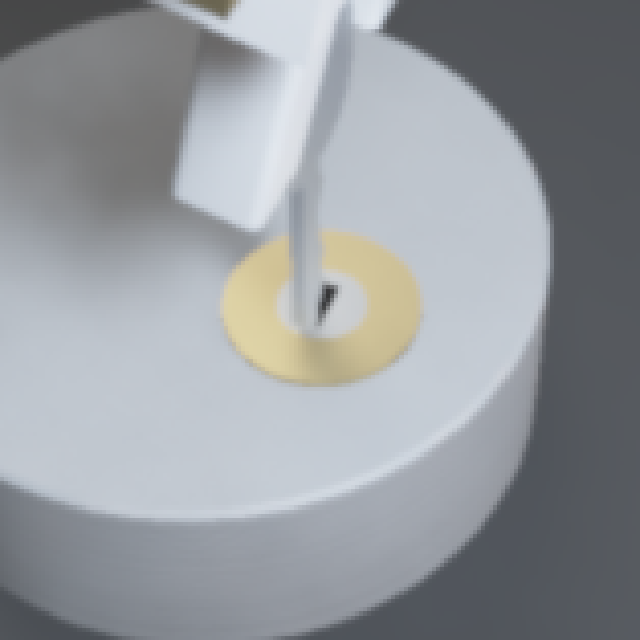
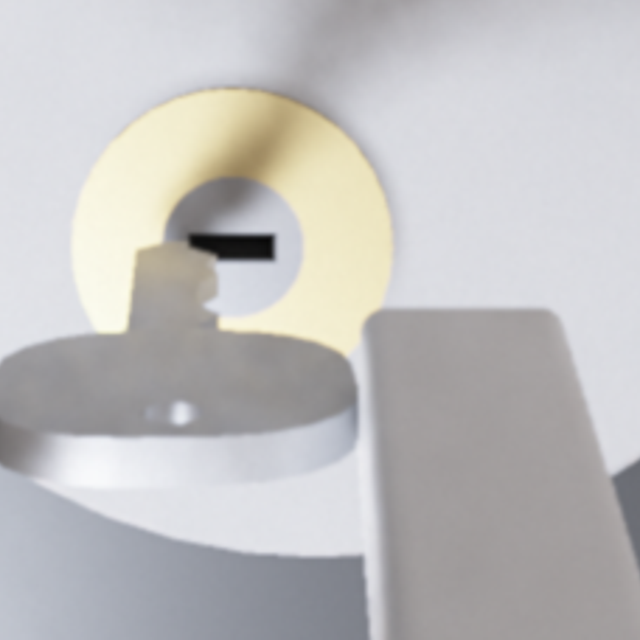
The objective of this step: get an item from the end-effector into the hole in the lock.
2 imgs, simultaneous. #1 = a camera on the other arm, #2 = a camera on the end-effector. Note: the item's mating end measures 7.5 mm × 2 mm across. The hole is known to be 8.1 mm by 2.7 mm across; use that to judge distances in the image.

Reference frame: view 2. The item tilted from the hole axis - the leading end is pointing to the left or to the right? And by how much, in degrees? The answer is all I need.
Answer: 3.1 degrees left

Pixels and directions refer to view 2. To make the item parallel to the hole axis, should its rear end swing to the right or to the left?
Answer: Left
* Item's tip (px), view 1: (308, 322)
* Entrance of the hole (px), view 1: (322, 304)
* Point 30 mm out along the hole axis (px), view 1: (318, 161)
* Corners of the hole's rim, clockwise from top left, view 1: (324, 282), (340, 287), (319, 326), (302, 321)
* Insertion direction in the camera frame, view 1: [0.00, 0.61, 0.79]
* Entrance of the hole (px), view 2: (232, 247)
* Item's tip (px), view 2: (176, 252)
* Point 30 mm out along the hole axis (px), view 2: (221, 338)
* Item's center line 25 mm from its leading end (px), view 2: (174, 323)
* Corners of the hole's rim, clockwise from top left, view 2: (188, 233), (276, 233), (276, 262), (188, 262)
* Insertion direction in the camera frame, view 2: [0.00, -0.09, 1.00]
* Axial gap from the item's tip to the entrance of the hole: 0.0015 m
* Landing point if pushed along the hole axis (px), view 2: (177, 248)
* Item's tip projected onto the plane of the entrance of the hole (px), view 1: (309, 329)

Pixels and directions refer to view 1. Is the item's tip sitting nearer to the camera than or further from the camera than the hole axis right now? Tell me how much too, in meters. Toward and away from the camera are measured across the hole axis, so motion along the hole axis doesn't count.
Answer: 0.0047 m nearer

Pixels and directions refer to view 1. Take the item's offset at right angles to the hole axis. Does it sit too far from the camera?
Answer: No.
